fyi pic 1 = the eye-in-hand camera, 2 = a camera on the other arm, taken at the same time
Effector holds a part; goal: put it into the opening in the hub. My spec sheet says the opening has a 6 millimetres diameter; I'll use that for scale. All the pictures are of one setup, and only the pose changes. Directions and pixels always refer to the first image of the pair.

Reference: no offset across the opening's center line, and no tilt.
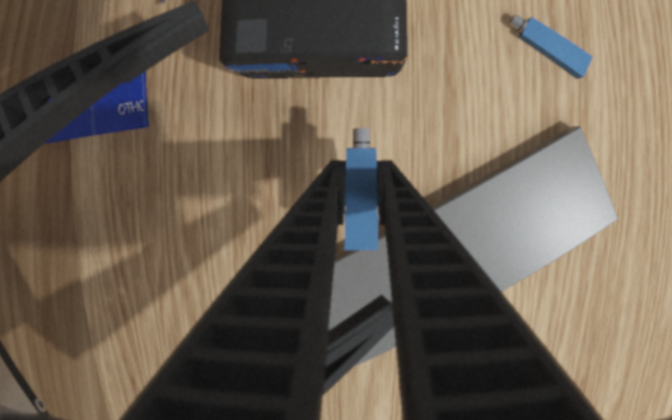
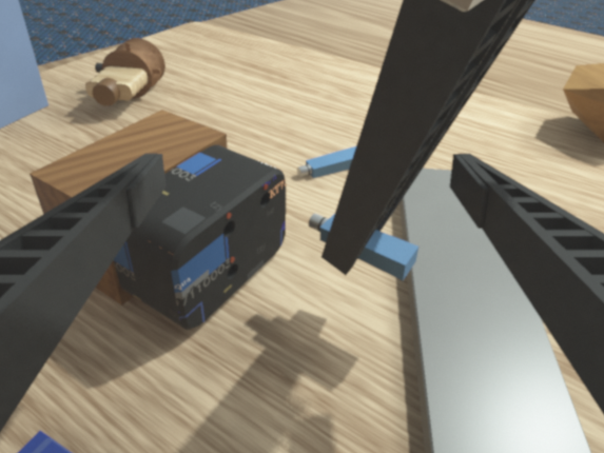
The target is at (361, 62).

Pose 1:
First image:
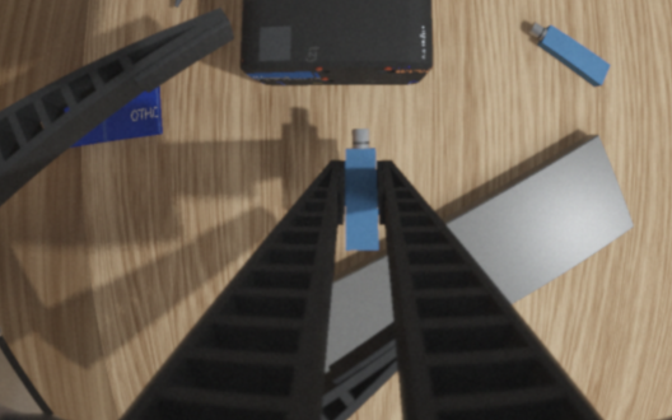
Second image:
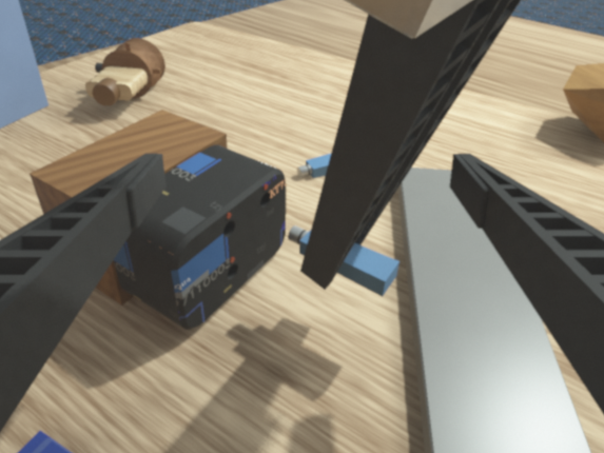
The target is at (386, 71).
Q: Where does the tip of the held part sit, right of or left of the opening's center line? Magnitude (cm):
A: left, 0.80 cm
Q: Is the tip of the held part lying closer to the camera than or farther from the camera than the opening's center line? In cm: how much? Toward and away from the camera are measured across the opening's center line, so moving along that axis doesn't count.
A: farther, 0.14 cm

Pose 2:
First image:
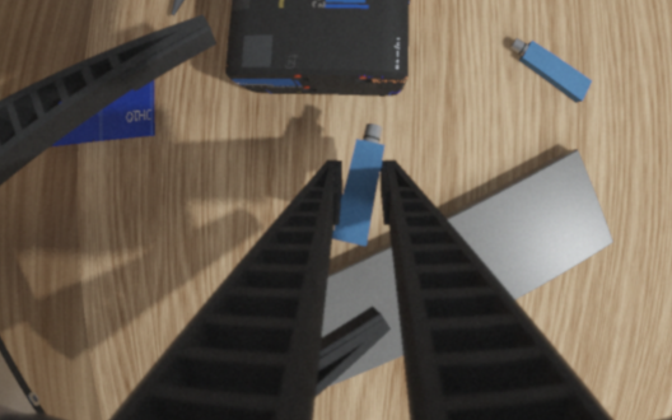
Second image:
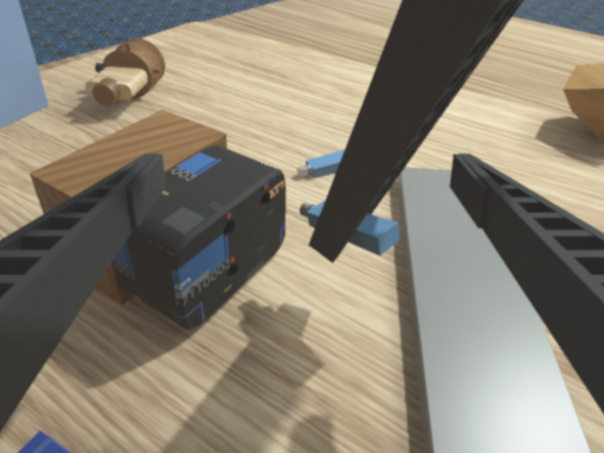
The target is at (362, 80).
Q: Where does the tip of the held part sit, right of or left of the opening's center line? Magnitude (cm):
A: right, 0.41 cm
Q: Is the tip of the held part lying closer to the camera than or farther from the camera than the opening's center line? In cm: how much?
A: farther, 0.02 cm

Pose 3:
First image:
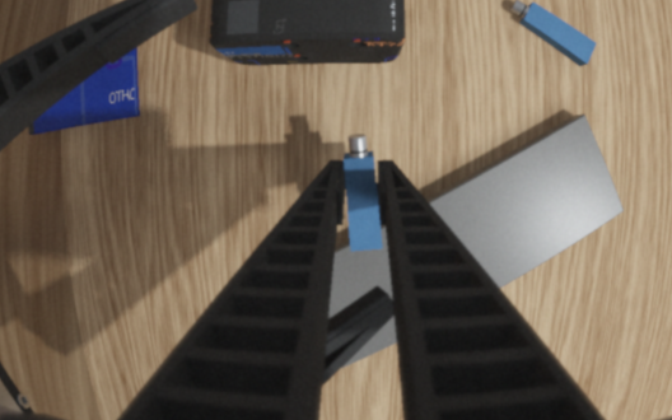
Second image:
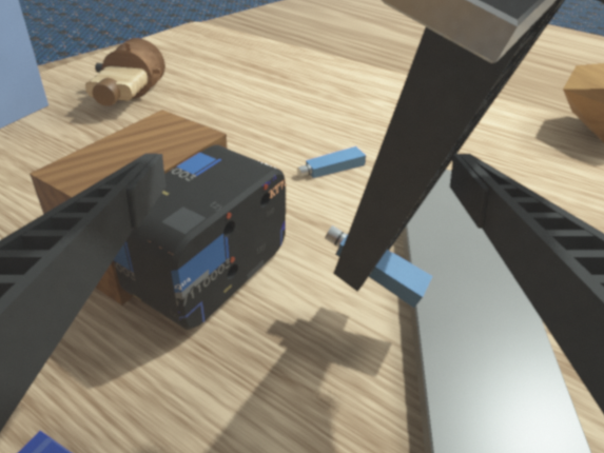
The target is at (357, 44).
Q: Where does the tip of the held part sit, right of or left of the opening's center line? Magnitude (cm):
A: 0.00 cm
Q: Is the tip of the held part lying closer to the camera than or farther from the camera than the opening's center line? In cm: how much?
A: farther, 0.20 cm
